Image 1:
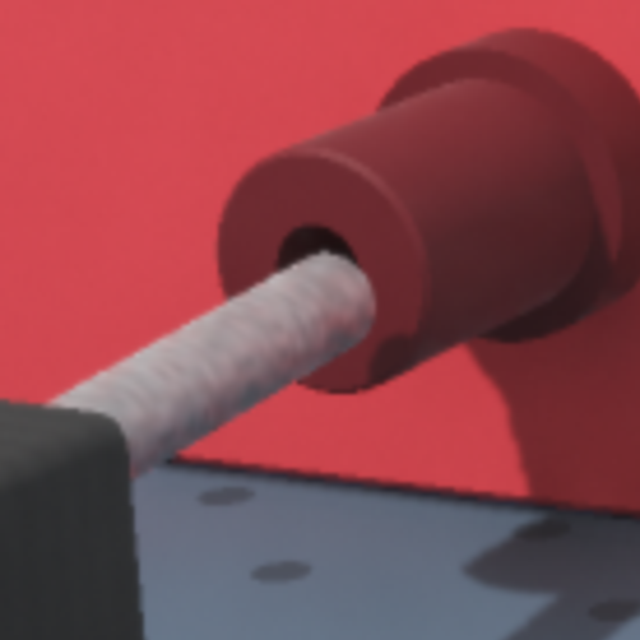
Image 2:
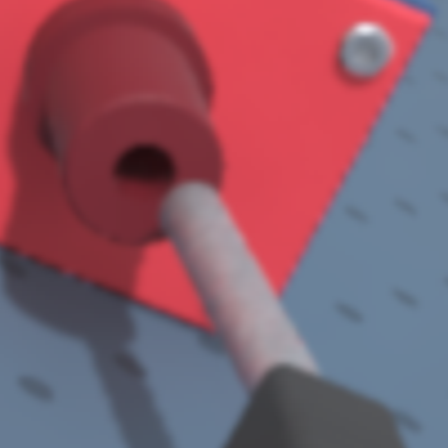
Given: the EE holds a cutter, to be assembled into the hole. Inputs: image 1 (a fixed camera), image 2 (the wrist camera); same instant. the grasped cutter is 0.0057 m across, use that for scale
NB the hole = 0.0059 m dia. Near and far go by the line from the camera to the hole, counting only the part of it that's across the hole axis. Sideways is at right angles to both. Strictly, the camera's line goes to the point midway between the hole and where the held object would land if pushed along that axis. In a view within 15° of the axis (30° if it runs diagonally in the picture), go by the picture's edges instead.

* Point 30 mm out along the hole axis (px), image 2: x=194, y=330
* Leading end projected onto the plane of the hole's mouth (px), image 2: x=182, y=189

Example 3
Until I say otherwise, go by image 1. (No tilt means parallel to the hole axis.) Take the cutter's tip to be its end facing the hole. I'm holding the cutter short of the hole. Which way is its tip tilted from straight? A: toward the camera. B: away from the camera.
B

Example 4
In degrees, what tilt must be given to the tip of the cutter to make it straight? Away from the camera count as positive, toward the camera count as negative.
-6.2°
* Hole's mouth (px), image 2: x=144, y=172
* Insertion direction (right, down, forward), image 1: [0.43, -0.22, 0.88]

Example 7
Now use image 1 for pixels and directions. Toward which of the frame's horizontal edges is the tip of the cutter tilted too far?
Toward the top edge
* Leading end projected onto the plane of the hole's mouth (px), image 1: x=375, y=280
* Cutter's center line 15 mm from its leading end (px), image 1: x=208, y=373
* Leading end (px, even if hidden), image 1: x=334, y=299
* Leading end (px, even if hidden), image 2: x=189, y=209
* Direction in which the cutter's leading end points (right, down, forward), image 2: [-0.15, -0.31, 0.94]

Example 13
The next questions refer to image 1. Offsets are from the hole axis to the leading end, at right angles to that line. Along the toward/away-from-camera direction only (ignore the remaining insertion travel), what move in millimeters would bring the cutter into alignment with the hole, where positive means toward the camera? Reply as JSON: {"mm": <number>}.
{"mm": -4}
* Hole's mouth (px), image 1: x=318, y=272

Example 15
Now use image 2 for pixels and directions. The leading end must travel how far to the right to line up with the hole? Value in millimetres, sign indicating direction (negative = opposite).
-3

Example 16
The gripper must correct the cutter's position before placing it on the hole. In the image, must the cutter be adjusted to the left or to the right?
To the left
